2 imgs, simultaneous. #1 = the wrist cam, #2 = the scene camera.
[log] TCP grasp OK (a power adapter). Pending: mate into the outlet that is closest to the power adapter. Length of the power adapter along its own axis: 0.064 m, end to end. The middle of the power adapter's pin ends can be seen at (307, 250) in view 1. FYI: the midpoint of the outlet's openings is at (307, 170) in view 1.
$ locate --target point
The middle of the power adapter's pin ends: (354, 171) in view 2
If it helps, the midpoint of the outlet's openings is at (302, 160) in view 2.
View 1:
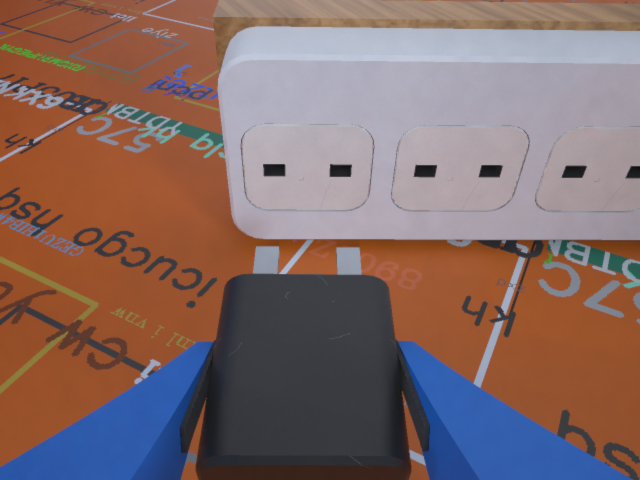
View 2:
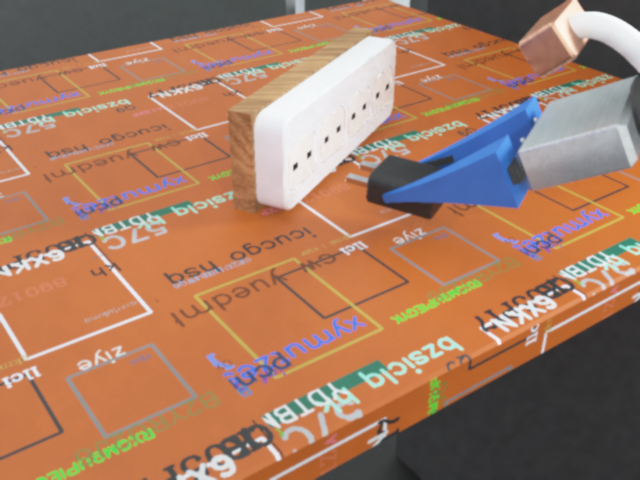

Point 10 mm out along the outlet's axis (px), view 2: (315, 163)
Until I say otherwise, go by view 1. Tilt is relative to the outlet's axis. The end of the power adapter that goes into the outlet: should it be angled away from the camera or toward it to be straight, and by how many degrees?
Away from the camera, 3°
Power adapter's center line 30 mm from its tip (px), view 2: (394, 182)
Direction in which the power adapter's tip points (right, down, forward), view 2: [-0.89, -0.28, 0.35]
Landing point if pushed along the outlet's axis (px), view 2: (302, 159)
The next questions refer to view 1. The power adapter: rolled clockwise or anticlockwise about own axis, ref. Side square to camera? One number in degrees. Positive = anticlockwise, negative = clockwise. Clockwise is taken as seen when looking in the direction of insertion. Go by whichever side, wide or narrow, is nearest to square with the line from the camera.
0
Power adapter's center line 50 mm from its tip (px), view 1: (304, 419)
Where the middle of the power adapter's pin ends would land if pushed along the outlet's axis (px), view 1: (307, 169)
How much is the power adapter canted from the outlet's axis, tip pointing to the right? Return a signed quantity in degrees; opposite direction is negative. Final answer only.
1
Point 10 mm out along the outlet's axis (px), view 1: (307, 188)
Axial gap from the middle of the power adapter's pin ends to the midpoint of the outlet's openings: 40.0 mm
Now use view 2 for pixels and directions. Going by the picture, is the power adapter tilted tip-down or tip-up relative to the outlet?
tip-up
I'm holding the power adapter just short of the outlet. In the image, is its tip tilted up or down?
Up
